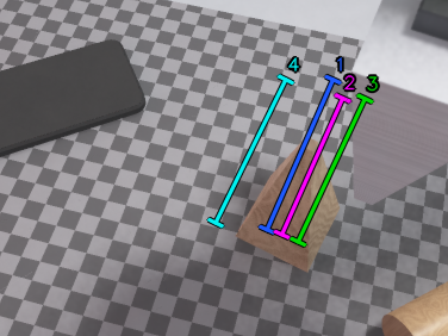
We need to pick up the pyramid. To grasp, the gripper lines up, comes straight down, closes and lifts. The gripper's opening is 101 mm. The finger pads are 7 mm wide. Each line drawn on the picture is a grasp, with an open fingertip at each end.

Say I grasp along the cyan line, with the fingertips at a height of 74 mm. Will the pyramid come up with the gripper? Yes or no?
No
